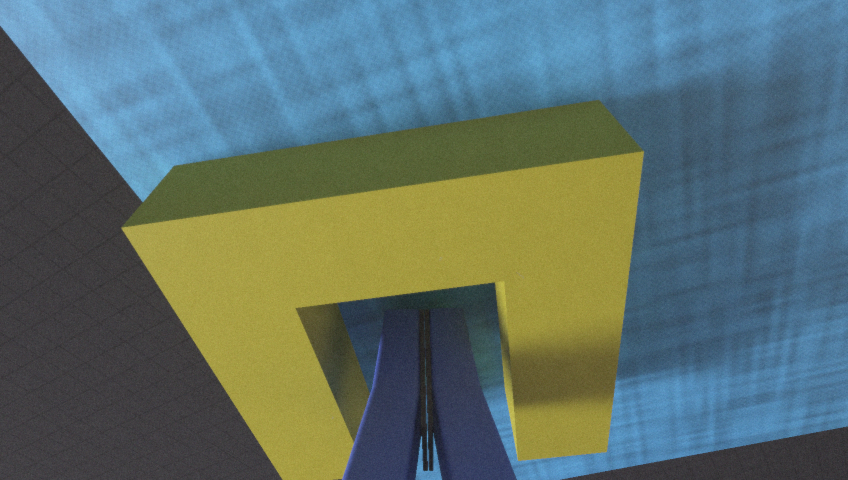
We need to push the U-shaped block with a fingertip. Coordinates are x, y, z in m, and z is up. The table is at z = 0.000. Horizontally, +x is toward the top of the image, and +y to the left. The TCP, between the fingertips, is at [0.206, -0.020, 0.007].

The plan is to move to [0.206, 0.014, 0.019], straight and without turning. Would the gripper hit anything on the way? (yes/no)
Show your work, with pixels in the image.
Path of the gripper's tip: [424, 333] to [291, 368]
Height above the table: 0.007 m to 0.019 m
After 0.012 m, a finger hits the U-shaped block at [338, 411].
Answer: yes

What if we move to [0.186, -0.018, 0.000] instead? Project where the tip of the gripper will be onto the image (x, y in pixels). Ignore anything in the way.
[416, 360]

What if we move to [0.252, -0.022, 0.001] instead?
[430, 175]

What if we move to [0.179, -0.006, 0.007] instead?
[378, 393]
